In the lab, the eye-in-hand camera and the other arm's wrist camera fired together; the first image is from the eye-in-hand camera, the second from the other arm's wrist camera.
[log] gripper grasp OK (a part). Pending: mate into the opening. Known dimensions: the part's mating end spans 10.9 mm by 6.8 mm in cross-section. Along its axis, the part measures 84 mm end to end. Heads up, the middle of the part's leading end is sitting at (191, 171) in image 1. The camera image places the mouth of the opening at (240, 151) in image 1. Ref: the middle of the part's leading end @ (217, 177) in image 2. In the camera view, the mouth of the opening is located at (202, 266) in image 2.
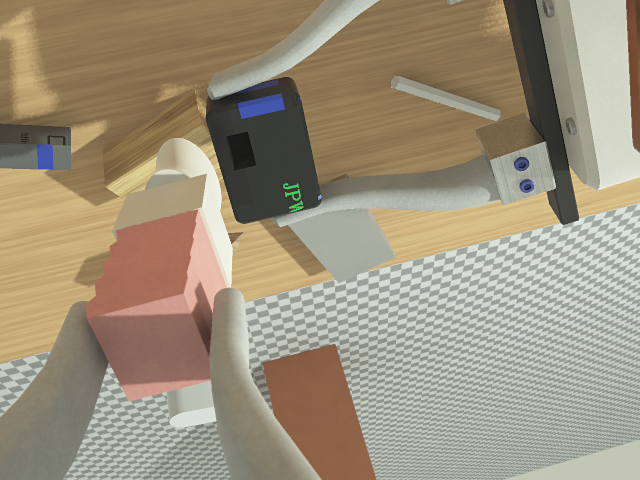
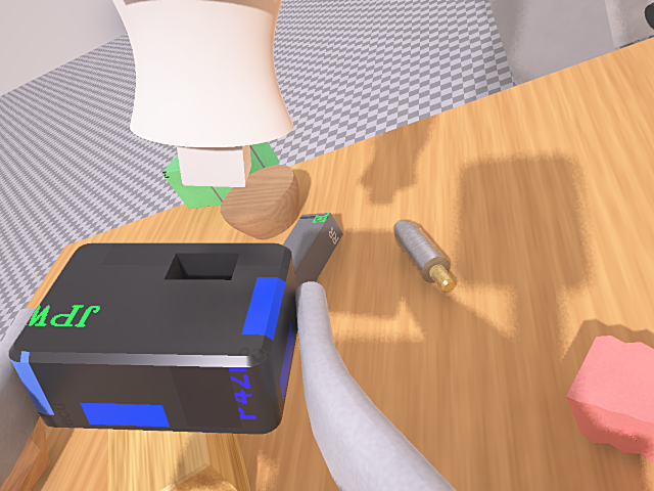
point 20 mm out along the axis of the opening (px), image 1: (242, 179)
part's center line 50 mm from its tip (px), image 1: (174, 254)
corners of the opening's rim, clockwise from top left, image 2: (176, 253), (239, 253), (231, 280), (163, 279)
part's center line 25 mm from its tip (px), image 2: (201, 34)
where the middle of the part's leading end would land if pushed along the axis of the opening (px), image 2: (225, 216)
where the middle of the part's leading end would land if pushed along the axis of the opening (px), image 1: (192, 160)
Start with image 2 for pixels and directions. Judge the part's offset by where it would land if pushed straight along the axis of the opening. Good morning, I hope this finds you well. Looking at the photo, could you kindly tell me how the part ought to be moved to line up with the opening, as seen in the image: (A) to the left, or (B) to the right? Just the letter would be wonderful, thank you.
A
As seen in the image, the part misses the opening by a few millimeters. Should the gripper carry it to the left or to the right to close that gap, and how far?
To the left, 6 mm
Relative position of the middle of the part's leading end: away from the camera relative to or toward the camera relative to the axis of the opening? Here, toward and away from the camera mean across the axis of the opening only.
away
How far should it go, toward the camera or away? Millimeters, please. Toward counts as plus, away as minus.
+13 mm
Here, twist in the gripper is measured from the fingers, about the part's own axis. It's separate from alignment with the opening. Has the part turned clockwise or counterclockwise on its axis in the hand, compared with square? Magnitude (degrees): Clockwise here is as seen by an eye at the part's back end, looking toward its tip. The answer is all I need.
counterclockwise, 11°
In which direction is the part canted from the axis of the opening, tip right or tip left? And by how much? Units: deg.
left, 4°
